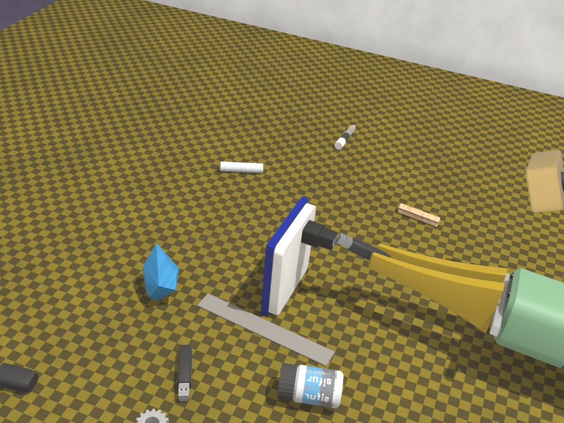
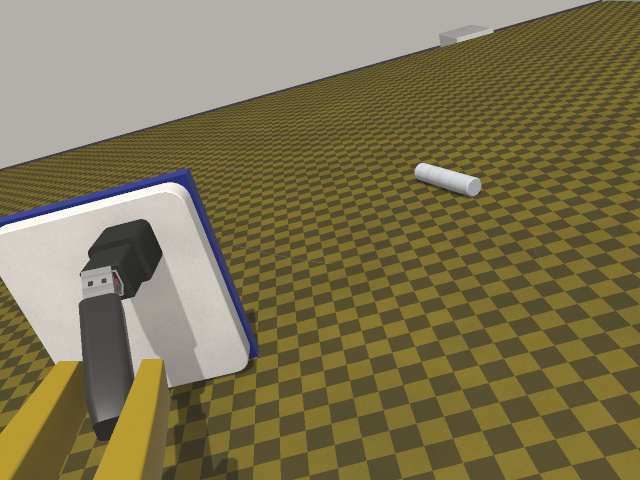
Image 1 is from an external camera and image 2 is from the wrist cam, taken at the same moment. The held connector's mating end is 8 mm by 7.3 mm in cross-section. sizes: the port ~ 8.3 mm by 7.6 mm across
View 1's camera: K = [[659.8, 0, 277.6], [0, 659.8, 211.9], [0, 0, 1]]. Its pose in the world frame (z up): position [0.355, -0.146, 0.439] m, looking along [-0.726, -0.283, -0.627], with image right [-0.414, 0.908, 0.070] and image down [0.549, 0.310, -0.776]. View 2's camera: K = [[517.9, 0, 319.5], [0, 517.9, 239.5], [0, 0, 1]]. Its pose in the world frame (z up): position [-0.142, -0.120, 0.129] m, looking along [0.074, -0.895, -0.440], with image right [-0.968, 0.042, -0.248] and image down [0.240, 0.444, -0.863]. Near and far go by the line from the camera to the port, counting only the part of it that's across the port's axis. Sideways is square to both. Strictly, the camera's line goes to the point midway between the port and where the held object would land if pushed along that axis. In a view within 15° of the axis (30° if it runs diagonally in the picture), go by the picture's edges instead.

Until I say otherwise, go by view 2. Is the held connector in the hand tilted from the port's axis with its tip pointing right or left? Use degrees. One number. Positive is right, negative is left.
-25.6
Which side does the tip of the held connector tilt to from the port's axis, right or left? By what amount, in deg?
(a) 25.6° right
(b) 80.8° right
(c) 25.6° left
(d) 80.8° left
c
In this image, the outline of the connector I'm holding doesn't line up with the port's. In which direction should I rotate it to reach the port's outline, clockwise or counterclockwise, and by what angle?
Counterclockwise, 14.8°.
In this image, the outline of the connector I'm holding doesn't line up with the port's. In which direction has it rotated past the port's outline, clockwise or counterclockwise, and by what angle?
Clockwise, 14.8°.
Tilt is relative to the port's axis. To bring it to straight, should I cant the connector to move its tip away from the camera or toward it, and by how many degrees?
Tip away from the camera, 1.9°
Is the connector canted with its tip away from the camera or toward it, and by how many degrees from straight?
Tip toward the camera, 1.9°
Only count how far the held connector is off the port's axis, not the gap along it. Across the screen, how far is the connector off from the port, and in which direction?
3 mm to the left
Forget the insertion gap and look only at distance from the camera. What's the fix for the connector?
Move it away from the camera.
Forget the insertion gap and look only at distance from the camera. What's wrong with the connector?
Too close to the camera.
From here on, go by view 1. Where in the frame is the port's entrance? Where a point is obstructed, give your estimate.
(334, 241)
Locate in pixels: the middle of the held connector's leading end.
(338, 238)
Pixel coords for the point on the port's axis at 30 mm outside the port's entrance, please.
(367, 252)
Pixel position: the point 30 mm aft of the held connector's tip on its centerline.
(369, 252)
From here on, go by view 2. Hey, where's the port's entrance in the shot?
(107, 285)
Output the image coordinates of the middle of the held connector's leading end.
(98, 277)
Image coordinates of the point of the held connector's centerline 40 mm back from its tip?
(111, 393)
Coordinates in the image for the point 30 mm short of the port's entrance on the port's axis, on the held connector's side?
(67, 349)
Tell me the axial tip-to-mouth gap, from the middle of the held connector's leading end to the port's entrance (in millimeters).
3 mm
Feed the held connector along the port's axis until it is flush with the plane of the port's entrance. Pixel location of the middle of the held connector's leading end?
(101, 272)
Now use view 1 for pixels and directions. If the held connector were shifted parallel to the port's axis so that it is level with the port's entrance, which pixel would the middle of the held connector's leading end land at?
(335, 237)
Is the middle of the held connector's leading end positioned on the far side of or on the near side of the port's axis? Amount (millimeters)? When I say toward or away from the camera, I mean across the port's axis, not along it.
near side, 3 mm
